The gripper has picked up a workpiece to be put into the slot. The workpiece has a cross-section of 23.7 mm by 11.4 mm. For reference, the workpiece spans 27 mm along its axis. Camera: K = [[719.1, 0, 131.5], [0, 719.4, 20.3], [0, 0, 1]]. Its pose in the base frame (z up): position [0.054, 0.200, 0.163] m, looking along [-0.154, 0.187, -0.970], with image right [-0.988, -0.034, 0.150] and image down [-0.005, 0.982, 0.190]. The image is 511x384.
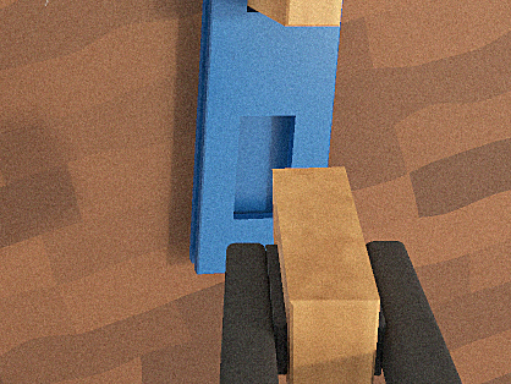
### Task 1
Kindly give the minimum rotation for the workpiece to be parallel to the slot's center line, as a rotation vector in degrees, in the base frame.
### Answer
[18, -13, 0]
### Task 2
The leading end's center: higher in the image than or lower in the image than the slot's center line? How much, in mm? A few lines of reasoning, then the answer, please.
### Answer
Leading end at (307, 220), slot at (264, 168)
Gap along the axis ≈ 46.7 mm
Pushed straight in, it lands at (229, 128)
Its miss has a component of 41.7 px toward the top of the picture
Scale that way ≈ 4.04 px/mm
Offset = 41.7 / 4.04 = 10.3 mm
So: 10.3 mm higher
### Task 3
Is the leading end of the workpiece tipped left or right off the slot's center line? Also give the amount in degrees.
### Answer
13 deg right
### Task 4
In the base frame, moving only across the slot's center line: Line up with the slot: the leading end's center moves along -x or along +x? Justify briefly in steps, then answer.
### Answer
Move right ≈ 8.7 mm, along [-1.00, -0.03, 0.00]
Move toward the bottom of the picture ≈ 10.3 mm, along [-0.03, 1.00, 0.00]
x: 8.7 × -1.0 + 10.3 × -0.03 = -9.0 mm
So: -x
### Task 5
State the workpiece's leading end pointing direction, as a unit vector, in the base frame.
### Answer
[-0.22, -0.31, -0.93]
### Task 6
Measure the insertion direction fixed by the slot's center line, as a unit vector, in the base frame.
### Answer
[0.00, 0.00, -1.00]
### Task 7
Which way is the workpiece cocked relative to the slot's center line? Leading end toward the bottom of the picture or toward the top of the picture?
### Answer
up
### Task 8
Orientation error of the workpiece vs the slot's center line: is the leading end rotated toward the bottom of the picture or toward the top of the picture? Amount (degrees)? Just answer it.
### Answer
17 deg up
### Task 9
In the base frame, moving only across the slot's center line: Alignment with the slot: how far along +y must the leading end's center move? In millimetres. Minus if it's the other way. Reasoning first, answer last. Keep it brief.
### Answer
Move right ≈ 8.7 mm, along [-1.00, -0.03, 0.00]
Move toward the bottom of the picture ≈ 10.3 mm, along [-0.03, 1.00, 0.00]
y: 8.7 × -0.03 + 10.3 × 1.0 = 10.0 mm
So: 10.0
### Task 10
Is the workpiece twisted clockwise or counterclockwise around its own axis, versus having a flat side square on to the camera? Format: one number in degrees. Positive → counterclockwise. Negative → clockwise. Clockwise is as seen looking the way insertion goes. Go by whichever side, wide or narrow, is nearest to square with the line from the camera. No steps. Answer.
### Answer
-8
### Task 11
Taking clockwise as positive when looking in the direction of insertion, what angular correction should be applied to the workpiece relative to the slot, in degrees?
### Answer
9°
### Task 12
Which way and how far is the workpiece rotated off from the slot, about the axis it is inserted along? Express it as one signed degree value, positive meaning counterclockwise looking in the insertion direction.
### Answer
+9°
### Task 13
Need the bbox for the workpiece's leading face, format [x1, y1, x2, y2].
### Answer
[275, 167, 341, 269]
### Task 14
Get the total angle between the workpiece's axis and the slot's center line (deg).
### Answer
22
